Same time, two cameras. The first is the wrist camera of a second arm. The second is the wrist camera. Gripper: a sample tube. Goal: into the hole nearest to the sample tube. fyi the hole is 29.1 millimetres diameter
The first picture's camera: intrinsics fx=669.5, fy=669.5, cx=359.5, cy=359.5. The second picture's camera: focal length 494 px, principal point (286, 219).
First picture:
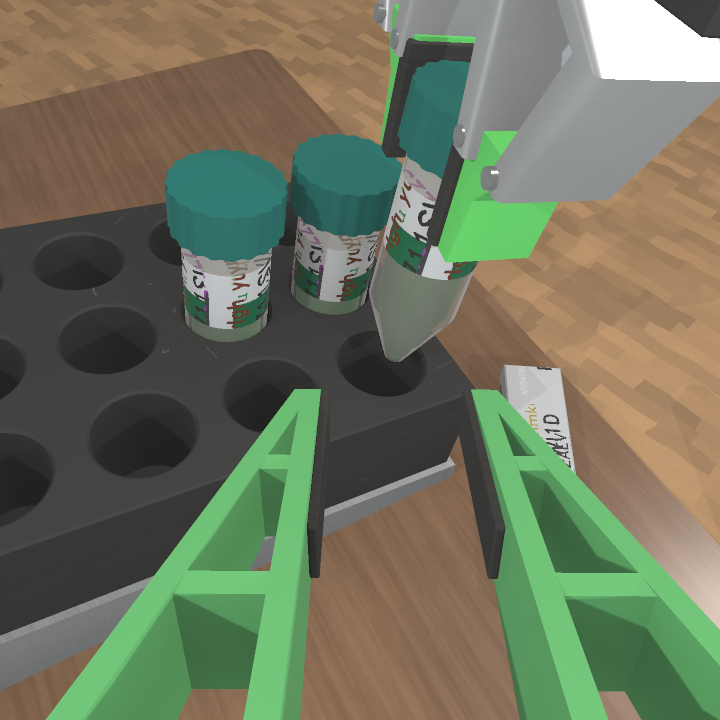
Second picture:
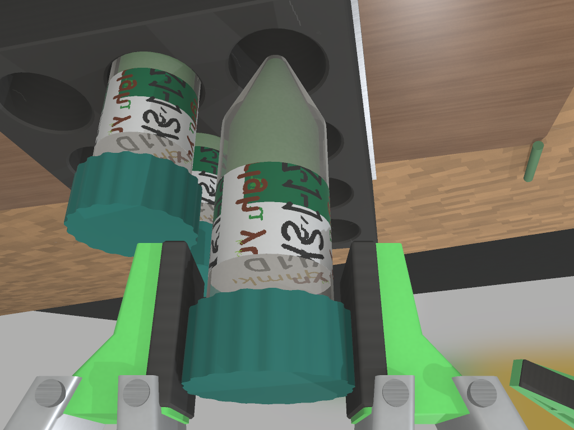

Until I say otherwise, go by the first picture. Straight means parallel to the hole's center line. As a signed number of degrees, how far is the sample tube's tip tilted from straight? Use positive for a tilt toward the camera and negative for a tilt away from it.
+2°
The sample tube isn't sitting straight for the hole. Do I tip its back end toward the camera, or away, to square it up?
Toward
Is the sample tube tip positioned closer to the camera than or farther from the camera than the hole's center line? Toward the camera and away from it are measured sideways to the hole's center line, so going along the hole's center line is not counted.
farther
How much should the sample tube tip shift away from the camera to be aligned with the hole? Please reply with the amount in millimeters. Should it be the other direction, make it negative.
-2.4
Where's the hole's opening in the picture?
(381, 360)
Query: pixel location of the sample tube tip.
(394, 354)
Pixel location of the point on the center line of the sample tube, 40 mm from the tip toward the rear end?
(426, 259)
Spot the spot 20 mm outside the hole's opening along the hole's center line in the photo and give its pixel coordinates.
(392, 317)
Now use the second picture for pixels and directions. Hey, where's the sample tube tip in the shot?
(275, 64)
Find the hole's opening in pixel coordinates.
(277, 69)
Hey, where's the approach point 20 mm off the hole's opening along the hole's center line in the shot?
(276, 123)
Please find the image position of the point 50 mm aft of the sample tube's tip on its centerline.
(272, 215)
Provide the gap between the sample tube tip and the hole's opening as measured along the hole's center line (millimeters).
2.1 mm
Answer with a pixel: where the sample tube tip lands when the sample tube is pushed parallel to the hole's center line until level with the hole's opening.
(275, 58)
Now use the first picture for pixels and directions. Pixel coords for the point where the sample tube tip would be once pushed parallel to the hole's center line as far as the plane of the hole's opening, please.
(393, 358)
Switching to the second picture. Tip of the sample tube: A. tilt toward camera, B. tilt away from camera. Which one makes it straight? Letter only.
A
